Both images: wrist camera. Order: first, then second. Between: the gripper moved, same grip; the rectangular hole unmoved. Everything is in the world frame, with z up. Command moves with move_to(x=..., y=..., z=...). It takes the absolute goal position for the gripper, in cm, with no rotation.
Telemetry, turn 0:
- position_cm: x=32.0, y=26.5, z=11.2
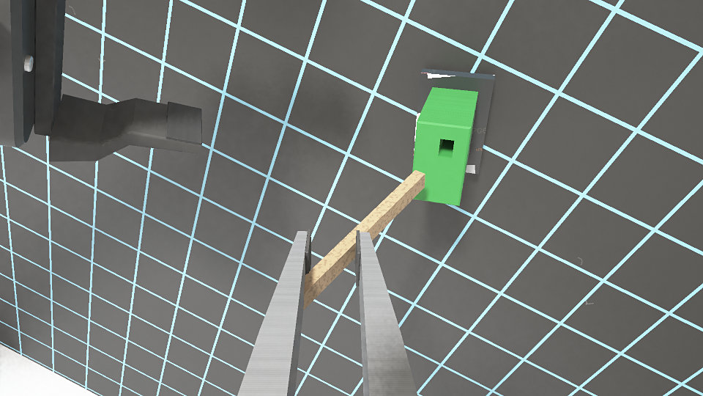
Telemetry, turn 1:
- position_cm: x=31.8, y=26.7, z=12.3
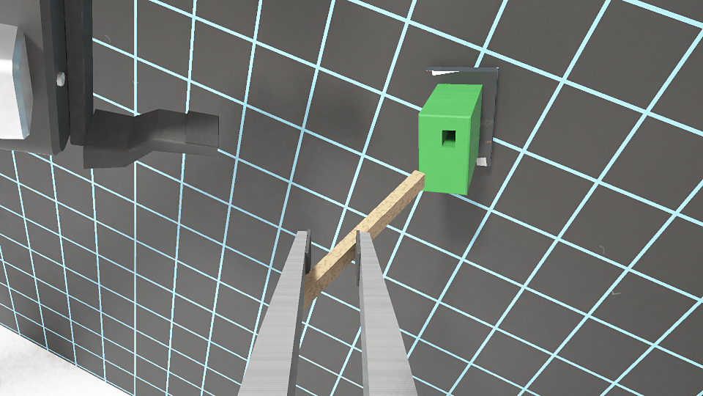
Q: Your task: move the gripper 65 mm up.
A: move_to(x=31.8, y=26.7, z=18.8)
